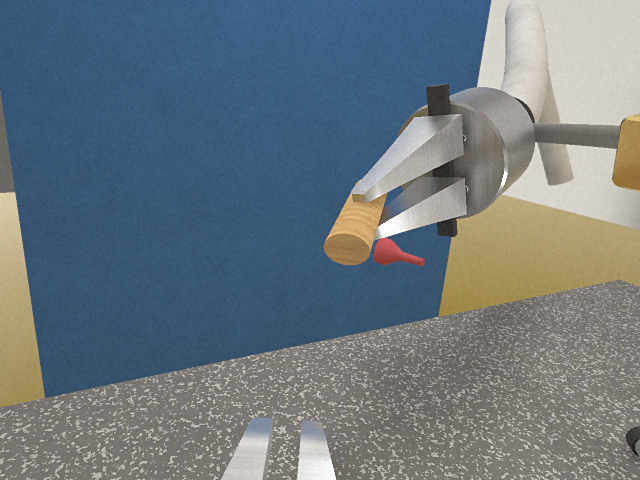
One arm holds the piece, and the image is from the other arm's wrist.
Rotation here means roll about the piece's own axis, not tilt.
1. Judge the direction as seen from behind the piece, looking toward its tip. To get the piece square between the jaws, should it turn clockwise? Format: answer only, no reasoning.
yes
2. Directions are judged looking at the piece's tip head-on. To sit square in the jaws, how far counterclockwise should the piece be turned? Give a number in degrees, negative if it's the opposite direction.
12
